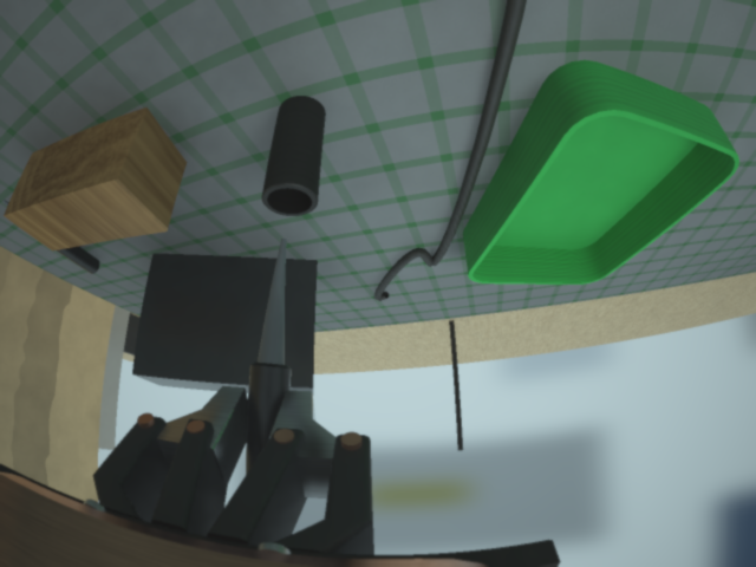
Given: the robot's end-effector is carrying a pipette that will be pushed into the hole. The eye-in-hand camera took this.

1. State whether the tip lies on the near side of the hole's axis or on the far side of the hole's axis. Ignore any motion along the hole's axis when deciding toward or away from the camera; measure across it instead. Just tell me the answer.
Far side
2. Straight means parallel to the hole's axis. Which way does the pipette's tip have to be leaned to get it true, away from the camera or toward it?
Away
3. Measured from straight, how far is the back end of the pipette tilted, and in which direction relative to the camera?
8.5°, away from the camera
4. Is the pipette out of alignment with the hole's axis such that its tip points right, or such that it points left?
Right
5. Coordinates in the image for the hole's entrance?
(289, 201)
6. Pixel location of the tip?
(283, 239)
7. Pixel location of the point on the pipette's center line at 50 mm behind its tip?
(268, 405)
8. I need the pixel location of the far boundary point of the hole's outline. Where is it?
(288, 213)
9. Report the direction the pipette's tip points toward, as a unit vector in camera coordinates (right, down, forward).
[0.04, -0.96, 0.27]
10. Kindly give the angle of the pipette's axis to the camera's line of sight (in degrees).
69.8°
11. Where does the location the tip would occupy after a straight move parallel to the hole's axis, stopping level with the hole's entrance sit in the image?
(287, 209)
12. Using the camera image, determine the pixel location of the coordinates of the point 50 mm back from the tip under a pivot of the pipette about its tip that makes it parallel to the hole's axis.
(273, 406)
